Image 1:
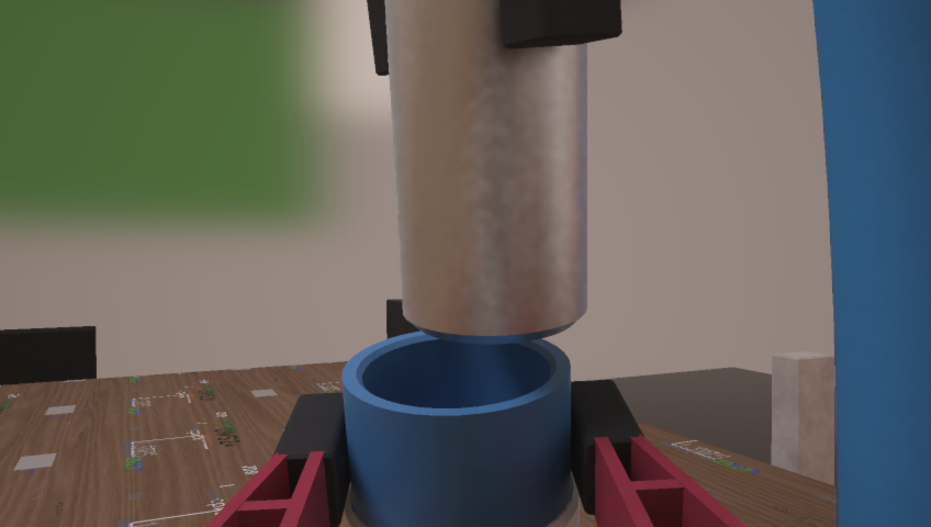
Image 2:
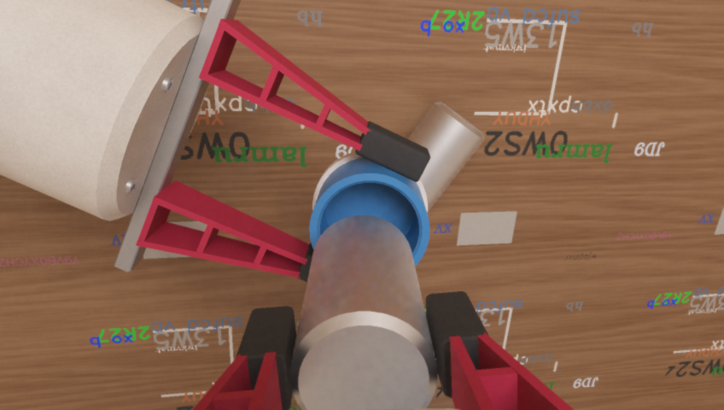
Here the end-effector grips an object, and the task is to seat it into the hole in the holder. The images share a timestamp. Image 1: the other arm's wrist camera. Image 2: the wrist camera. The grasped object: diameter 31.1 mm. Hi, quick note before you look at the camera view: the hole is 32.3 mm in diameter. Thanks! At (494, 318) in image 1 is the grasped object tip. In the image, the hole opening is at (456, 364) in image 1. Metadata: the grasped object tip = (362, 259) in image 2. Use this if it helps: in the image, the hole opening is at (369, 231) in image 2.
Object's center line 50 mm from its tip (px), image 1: (485, 9)
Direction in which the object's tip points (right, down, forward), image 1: [0.03, 0.98, 0.22]
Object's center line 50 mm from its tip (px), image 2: (363, 347)
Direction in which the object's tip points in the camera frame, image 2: [-0.01, -0.31, 0.95]
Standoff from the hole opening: 7.8 mm
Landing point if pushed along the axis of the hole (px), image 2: (362, 250)
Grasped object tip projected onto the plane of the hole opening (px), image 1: (496, 361)
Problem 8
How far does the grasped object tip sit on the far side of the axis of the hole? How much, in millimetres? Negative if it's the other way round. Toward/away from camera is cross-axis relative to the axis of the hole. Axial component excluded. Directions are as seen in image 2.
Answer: 6.7
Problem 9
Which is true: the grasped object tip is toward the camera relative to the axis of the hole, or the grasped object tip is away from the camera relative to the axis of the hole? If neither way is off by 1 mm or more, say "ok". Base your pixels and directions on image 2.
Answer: Away
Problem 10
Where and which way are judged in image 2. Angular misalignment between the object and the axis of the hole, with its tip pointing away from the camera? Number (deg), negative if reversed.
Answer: -1
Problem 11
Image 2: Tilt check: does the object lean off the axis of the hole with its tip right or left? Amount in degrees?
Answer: Left, 1°
